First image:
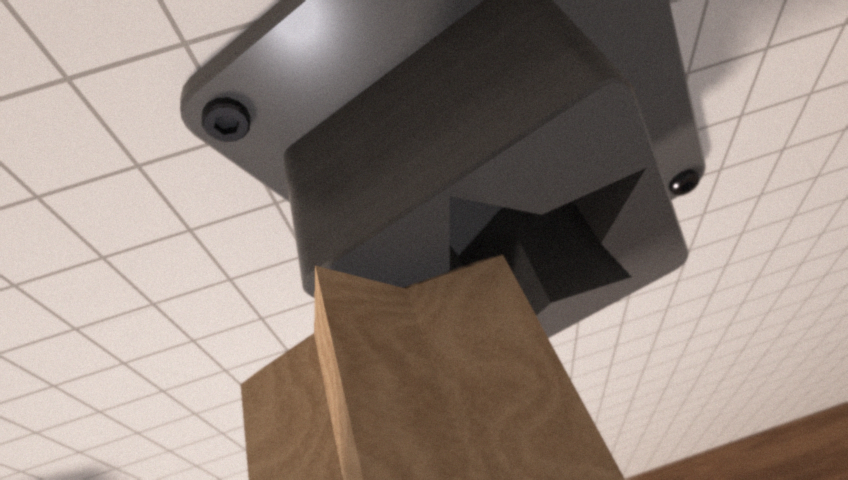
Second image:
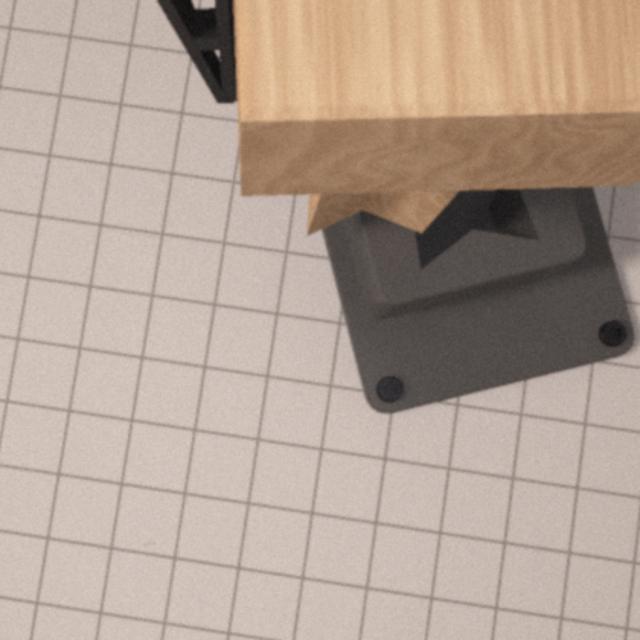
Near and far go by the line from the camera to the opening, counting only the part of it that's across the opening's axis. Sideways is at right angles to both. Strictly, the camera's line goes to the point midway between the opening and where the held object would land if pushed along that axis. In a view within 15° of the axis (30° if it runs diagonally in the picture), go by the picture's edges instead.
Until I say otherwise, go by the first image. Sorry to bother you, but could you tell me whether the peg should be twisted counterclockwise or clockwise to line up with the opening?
Counterclockwise
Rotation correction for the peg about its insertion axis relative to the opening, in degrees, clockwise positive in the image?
-12
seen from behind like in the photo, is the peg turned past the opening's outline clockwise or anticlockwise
clockwise
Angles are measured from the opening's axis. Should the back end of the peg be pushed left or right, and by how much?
Left, 2°
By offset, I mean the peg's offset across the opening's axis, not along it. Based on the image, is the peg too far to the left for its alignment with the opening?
Yes
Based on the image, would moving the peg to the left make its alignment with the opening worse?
Yes
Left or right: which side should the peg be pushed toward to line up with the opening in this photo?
right
